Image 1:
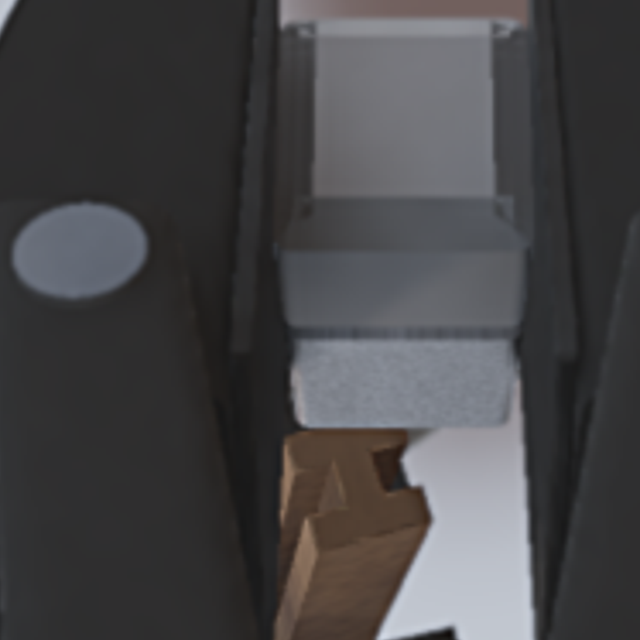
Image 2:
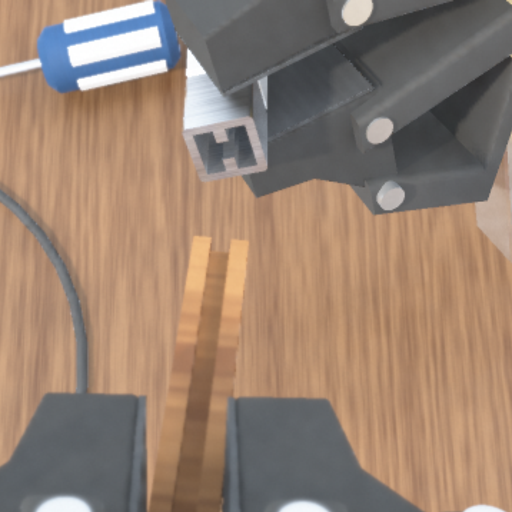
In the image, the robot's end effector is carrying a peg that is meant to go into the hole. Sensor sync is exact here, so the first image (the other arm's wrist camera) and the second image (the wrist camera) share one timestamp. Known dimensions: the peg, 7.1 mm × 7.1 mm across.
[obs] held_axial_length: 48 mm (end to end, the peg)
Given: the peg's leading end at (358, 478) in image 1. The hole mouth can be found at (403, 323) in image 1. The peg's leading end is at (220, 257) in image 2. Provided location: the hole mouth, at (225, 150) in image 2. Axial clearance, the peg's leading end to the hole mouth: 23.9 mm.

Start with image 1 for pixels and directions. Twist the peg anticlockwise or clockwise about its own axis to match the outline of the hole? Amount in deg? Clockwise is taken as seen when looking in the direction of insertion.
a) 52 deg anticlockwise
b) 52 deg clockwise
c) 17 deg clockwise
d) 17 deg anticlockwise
d
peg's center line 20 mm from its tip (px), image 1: (331, 556)
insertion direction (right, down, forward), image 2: [0.04, -0.80, 0.60]
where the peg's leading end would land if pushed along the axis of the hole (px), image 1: (350, 333)
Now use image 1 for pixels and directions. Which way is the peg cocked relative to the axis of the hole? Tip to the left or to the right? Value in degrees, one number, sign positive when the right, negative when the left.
6
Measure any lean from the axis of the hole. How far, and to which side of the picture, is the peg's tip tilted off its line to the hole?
6° to the right
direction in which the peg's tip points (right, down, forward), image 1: [0.10, -0.46, -0.88]
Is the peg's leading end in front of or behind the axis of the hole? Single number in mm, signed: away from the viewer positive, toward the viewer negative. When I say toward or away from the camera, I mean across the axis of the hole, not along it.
0
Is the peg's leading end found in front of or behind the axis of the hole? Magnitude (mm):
0 mm
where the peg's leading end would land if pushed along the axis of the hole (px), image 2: (224, 136)
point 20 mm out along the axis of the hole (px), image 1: (403, 448)
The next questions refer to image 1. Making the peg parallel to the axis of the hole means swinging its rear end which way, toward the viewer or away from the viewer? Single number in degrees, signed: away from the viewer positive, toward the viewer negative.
-2
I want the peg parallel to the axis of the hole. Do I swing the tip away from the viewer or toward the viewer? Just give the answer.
away
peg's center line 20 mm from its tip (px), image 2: (204, 372)
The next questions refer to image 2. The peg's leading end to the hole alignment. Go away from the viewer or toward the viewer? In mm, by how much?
3 mm away
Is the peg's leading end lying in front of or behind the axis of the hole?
in front
